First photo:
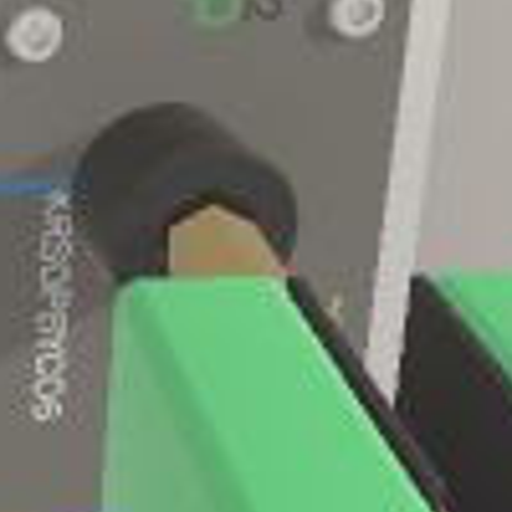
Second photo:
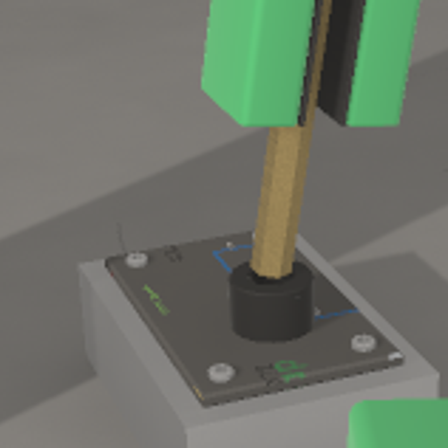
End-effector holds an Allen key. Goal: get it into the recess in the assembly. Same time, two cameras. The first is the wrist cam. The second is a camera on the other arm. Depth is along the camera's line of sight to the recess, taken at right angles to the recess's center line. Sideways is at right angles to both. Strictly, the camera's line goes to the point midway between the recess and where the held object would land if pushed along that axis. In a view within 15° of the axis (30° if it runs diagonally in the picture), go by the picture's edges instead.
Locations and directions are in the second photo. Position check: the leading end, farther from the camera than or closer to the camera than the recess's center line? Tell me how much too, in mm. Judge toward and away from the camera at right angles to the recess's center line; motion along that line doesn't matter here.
0.2 mm farther
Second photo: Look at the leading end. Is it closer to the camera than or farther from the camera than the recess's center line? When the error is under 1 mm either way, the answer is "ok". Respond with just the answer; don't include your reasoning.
ok
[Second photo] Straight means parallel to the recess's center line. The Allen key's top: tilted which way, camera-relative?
Away from the camera.
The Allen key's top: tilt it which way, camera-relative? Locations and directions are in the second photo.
Toward the camera.
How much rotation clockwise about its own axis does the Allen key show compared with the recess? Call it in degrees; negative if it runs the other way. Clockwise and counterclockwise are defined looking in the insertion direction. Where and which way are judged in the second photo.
-3
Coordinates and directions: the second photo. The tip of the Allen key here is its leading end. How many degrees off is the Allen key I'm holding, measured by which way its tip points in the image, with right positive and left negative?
-9°
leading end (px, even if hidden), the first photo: [209, 245]
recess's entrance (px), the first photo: [206, 239]
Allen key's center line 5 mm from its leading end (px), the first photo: [225, 271]
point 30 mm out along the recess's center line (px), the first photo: [389, 423]
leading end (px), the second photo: [270, 271]
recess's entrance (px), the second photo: [271, 275]
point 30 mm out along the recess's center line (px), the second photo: [267, 122]
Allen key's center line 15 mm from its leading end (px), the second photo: [281, 195]
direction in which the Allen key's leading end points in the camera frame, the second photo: [-0.10, 0.89, 0.43]
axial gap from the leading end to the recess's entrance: 0.6 mm
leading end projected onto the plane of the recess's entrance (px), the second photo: [270, 274]
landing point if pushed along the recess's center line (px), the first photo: [206, 242]
